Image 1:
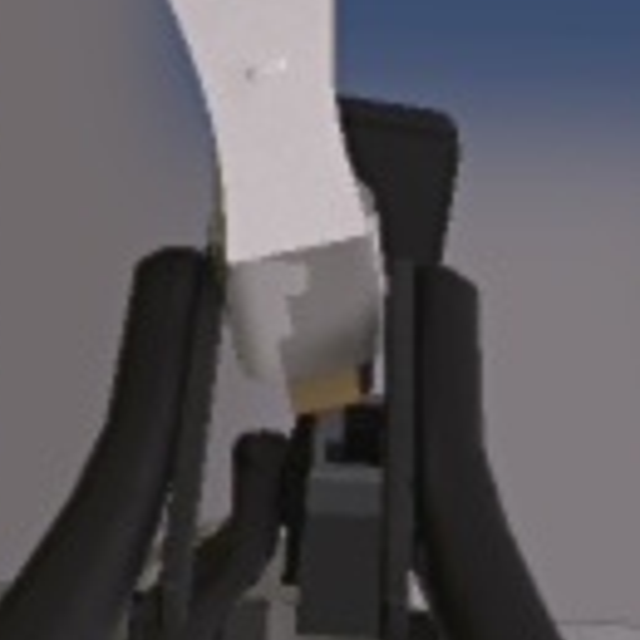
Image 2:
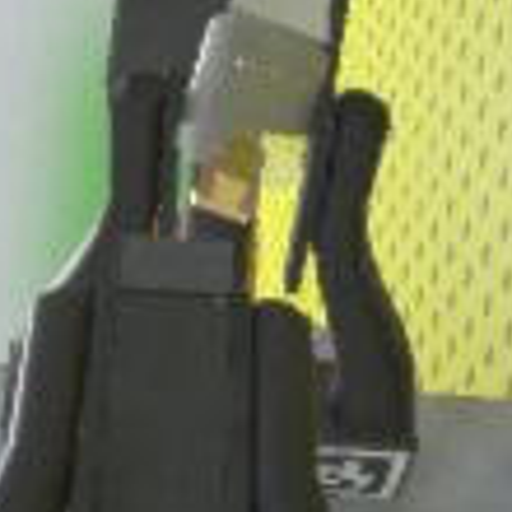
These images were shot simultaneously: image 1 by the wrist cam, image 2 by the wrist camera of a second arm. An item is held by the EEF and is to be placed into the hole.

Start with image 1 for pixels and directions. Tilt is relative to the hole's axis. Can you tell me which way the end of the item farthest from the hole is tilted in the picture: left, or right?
Left
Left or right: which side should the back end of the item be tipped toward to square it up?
Right
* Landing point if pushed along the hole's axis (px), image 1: [313, 458]
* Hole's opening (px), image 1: [362, 433]
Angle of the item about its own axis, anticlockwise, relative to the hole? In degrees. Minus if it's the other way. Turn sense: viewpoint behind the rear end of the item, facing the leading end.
14
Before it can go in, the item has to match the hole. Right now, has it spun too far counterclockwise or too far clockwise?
counterclockwise
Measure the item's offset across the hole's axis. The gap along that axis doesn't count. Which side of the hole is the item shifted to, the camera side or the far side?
The camera side, 3.0 mm.
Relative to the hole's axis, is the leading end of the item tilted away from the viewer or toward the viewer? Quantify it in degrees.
5 degrees toward
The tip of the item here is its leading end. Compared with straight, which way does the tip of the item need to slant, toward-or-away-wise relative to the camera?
Away from the camera
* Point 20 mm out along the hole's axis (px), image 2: [188, 107]
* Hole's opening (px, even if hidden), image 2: [176, 271]
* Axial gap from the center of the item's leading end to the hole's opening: 11.8 mm
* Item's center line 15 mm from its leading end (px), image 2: [259, 77]
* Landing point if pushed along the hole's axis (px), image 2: [223, 297]
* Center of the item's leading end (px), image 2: [227, 197]
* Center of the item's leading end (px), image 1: [320, 383]
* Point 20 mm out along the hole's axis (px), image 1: [381, 298]
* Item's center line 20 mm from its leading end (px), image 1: [289, 206]
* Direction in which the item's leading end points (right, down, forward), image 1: [0.08, 0.63, 0.77]
